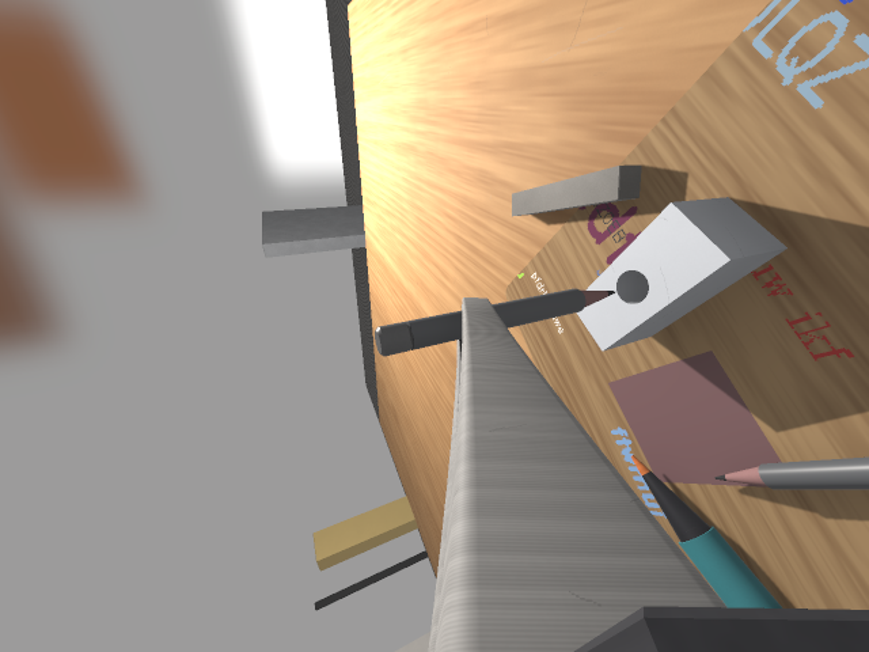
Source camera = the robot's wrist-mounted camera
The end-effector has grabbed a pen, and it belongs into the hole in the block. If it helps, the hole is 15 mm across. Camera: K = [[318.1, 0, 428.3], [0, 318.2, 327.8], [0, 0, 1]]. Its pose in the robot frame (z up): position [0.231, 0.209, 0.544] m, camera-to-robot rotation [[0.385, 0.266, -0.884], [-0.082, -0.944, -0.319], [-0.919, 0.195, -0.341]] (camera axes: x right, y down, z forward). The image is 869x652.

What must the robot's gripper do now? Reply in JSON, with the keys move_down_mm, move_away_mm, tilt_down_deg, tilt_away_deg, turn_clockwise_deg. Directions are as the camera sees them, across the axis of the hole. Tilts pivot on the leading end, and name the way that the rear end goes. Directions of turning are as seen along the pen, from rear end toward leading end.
{"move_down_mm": -0.5, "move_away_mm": -0.6, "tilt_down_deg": 0, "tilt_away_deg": 0, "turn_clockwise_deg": 0}
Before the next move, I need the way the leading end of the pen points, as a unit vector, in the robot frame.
[0.00, 0.00, -1.00]
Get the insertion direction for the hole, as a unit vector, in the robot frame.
[0.00, 0.00, -1.00]
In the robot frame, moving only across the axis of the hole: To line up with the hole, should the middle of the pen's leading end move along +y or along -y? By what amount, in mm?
+y, 0.7 mm
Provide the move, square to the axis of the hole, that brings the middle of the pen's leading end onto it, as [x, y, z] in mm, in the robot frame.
[0.4, 0.7, 0.0]
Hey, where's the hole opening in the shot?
(631, 287)
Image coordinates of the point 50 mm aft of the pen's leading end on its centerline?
(518, 312)
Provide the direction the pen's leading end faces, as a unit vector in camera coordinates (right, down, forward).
[0.92, -0.19, 0.34]
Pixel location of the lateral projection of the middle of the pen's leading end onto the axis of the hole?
(615, 290)
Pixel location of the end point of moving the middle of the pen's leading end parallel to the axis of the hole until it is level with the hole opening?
(630, 288)
